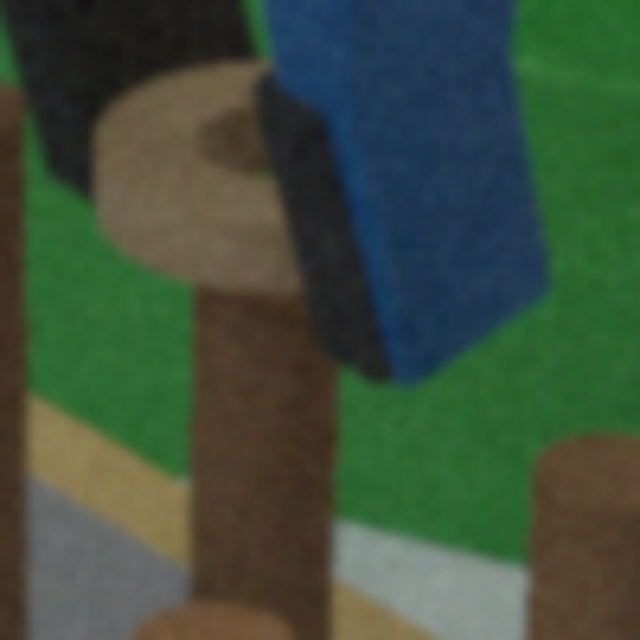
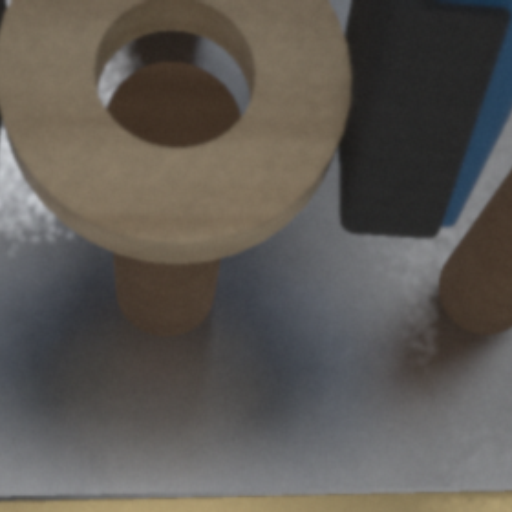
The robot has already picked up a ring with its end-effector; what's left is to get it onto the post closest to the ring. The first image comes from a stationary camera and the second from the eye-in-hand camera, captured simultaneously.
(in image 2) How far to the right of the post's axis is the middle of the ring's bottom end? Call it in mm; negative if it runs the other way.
-0.1
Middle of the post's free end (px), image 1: (268, 279)
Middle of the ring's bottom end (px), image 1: (271, 211)
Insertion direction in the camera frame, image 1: [-0.01, 0.76, 0.65]
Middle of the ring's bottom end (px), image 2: (174, 101)
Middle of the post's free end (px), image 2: (173, 127)
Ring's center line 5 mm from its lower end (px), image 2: (175, 75)
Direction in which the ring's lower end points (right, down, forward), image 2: [-0.12, 0.17, 0.98]
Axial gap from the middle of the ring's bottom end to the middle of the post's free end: 5.5 mm
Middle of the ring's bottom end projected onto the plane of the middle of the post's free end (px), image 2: (172, 128)
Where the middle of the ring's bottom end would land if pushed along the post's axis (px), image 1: (269, 279)
